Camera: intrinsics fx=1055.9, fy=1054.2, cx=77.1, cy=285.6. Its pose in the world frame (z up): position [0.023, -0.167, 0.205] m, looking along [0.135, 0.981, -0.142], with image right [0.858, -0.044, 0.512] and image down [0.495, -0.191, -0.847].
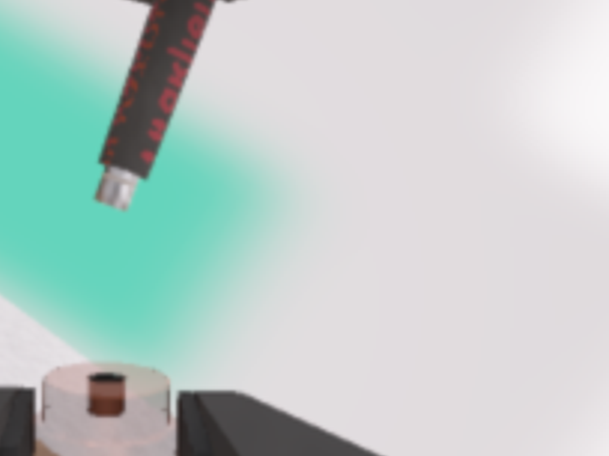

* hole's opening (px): (106, 377)
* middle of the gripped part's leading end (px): (109, 205)
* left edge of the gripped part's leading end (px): (93, 199)
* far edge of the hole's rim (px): (106, 372)
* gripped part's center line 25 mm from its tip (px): (173, 30)
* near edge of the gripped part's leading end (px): (110, 205)
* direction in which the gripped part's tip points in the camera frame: [-0.34, 0.94, 0.06]
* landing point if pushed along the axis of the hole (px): (106, 378)
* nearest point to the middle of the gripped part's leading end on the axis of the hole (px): (110, 205)
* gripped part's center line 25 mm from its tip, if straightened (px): (113, 16)
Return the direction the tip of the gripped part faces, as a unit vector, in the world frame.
[0.18, -0.11, -0.98]
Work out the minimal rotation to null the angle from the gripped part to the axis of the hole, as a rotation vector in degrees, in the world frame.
[6, -19, 3]
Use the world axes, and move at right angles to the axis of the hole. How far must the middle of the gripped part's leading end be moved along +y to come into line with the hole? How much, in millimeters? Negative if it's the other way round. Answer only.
0.2
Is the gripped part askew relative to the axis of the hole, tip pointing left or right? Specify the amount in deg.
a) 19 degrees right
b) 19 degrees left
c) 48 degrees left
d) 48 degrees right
b
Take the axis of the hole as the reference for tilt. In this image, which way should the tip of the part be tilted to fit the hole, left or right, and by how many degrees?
Right, 19 degrees
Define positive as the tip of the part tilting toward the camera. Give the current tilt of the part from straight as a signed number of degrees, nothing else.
8
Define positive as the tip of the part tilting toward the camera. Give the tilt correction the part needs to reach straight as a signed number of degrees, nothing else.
-8
